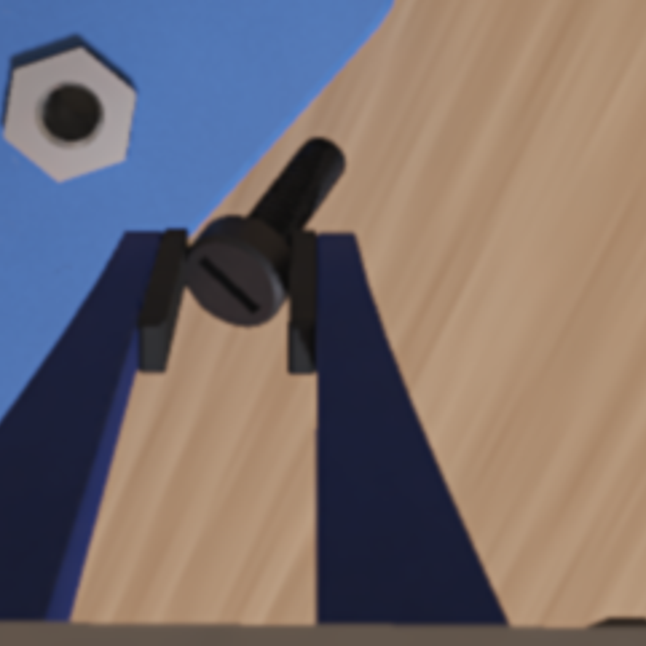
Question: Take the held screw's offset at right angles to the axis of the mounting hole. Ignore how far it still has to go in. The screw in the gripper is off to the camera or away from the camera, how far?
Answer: To the camera, 10 mm.

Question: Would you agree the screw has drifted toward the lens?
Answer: Yes

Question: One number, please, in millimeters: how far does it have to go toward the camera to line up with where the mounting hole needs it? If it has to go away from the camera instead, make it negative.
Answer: -10 mm

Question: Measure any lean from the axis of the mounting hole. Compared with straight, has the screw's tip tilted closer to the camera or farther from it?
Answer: Closer to the camera.

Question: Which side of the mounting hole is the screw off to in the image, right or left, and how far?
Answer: Right, 26 mm

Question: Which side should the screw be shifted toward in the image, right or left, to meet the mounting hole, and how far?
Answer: Left, 26 mm

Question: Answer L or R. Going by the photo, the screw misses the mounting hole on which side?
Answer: R

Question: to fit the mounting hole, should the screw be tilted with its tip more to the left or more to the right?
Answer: left

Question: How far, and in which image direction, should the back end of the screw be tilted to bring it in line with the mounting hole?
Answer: 17° to the right

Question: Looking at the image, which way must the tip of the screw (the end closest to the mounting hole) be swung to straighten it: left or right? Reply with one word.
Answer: left
